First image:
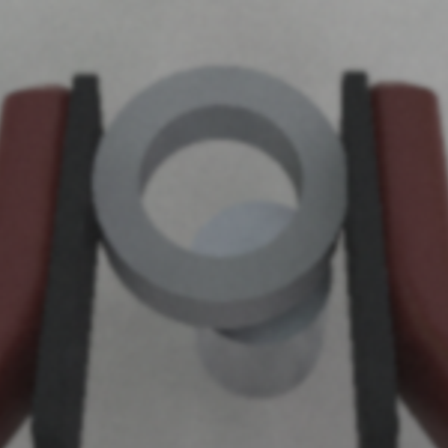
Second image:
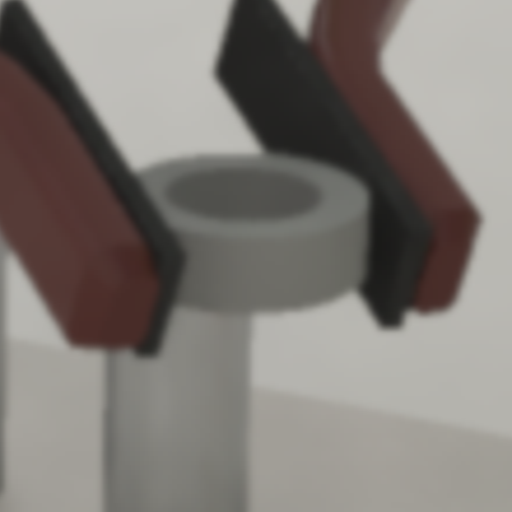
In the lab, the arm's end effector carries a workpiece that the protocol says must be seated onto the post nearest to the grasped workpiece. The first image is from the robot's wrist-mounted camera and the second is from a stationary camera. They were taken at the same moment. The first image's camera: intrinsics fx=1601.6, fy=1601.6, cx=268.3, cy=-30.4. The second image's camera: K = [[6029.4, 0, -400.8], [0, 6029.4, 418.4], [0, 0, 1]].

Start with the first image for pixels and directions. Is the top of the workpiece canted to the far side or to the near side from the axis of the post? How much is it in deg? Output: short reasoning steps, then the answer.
If it were straight, the workpiece would be seen about 17° from end-on
It's seen about 23° from end-on
Its top leans 23 - 17 = 6° to the far side, so its bottom points to the near side
So: 6 deg to the far side
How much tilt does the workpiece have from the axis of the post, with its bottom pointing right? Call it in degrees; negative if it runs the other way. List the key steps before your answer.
Bottom at x=220, y=211
10 mm back along its center line: x=222, y=150
If it were straight, that would be at x=216, y=165
The difference has a component of 6.3 px right
At about 15.59 px/mm, that's 6.3 / 15.59 = 0.4 mm
Its top leans asin(0.4 / 10) = 2° that way, so its bottom points left
So: -2
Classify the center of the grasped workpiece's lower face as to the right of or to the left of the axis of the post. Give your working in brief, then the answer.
Bottom at x=220, y=211, post at x=259, y=271
Gap along the axis ≈ 1.3 mm
Pushed straight on, it lands at x=220, y=217
Its miss has a component of 36.3 px left
Scale that way ≈ 14.31 px/mm
Offset = 36.3 / 14.31 = 2.5 mm
So: left
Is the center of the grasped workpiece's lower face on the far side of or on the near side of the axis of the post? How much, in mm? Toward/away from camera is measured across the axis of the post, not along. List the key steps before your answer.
The first image: bottom at x=220, y=211, post at x=259, y=271
The second image: bottom at x=240, y=271, post at x=179, y=280
Let g be the gap along the axis, d the offset away from the first image's camera, and s the offset to the right in the first image
s ≈ -2.5 mm
In the first image it looks 4.1 mm out along the axis: 0.26 g + 0.96 d + 0.04 s = 4.1
In the second image it looks 0.7 mm out along the axis: 0.97 g - 0.22 d - 0.13 s = 0.7
Solving: g = 1.3 mm, d = 4.0 mm
So: 4.0 mm to the far side
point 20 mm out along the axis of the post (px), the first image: x=258, y=180
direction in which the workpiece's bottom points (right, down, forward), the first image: [-0.04, 0.52, 0.85]
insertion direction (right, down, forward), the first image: [0.00, 0.43, 0.90]
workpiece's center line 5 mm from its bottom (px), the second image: x=243, y=203
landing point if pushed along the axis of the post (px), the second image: x=240, y=290
